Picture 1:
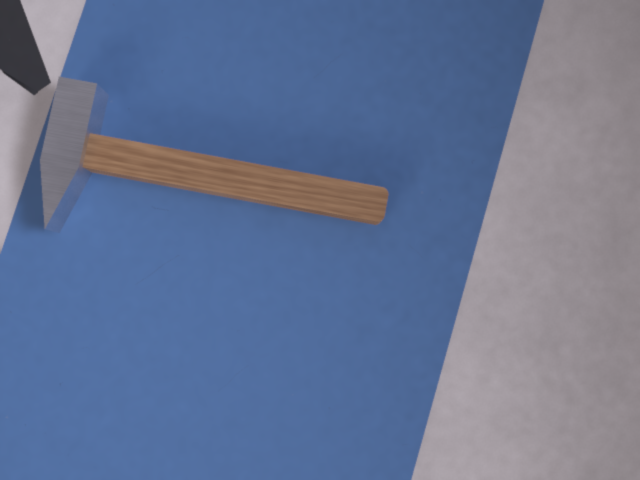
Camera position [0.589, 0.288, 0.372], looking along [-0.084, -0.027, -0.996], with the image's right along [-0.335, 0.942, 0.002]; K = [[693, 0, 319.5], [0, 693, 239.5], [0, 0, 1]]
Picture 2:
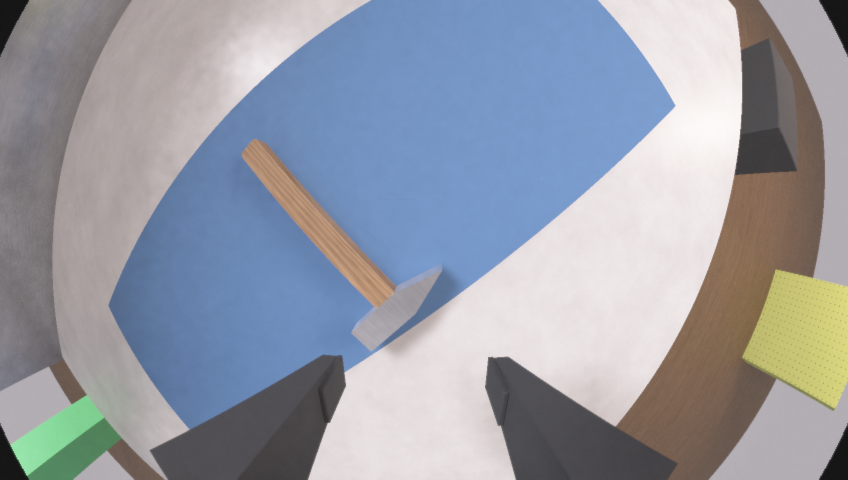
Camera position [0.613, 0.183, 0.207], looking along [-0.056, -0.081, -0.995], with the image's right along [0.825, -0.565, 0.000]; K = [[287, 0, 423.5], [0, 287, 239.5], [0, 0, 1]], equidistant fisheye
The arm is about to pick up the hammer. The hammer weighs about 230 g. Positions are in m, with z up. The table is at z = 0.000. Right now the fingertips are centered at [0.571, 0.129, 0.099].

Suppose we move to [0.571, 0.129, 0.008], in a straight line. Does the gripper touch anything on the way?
Yes.

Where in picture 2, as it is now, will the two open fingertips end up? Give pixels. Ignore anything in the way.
[376, 306] and [461, 306]

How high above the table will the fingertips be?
0.008 m

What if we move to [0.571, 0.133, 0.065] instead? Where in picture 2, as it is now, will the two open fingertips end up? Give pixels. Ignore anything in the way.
[355, 332] and [469, 334]

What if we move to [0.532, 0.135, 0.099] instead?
[279, 391] and [403, 404]

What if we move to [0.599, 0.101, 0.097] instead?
[432, 384] and [560, 374]

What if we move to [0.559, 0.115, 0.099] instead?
[344, 402] and [477, 405]

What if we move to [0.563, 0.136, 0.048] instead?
[348, 323] and [451, 325]

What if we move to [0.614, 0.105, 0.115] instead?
[460, 383] and [601, 366]

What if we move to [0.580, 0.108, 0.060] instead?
[395, 356] and [502, 353]

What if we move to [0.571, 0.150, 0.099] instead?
[314, 333] and [461, 338]
